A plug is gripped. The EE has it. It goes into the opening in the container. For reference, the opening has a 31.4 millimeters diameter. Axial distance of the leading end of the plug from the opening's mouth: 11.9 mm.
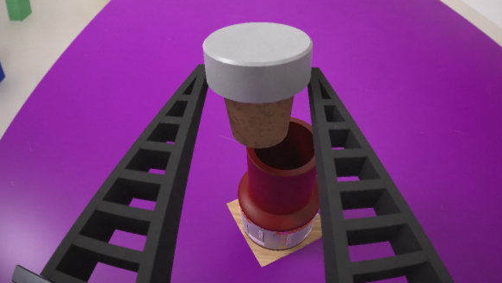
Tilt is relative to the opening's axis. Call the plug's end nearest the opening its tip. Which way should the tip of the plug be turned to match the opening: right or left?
Left
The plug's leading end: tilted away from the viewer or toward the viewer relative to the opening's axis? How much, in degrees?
10 degrees toward
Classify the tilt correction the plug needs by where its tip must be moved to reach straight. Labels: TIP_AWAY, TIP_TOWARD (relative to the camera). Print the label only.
TIP_AWAY
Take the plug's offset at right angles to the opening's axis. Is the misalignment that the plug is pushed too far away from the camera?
No
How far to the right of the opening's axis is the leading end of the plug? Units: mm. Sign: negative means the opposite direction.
-12.2
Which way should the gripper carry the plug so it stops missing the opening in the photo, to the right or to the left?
It should carry it to the right.
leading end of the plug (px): (259, 129)
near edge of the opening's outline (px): (284, 170)
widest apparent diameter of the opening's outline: 63 px
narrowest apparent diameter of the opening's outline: 49 px
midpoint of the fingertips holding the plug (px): (258, 72)
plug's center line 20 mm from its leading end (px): (258, 92)
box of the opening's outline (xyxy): [253, 120, 316, 169]
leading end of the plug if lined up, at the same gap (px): (286, 128)
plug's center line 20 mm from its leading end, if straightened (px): (259, 97)
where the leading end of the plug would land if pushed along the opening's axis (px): (259, 144)
